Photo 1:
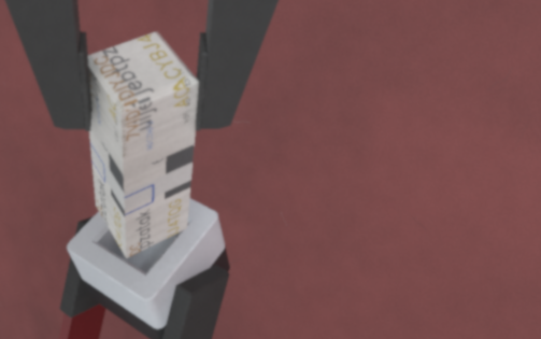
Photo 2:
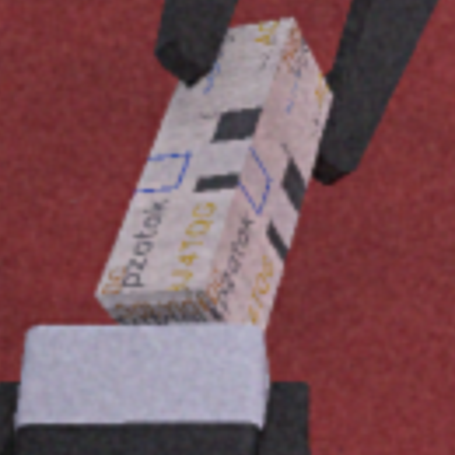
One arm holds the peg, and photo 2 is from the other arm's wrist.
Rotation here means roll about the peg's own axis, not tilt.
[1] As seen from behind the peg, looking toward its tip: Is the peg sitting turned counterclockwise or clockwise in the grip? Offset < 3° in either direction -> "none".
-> Counterclockwise
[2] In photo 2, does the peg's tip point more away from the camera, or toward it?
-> Toward
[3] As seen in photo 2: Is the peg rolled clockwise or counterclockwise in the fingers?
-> Clockwise
